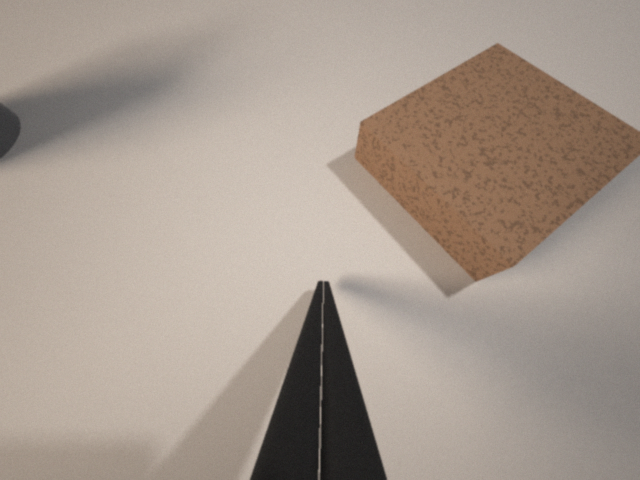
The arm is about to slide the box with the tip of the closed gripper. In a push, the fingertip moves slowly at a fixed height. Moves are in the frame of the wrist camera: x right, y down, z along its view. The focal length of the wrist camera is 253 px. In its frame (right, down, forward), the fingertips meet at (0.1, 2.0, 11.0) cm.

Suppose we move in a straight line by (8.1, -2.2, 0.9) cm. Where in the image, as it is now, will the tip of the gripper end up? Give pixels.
(497, 233)

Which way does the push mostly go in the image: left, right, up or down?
right

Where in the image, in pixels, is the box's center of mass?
(487, 150)

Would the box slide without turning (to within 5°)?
No
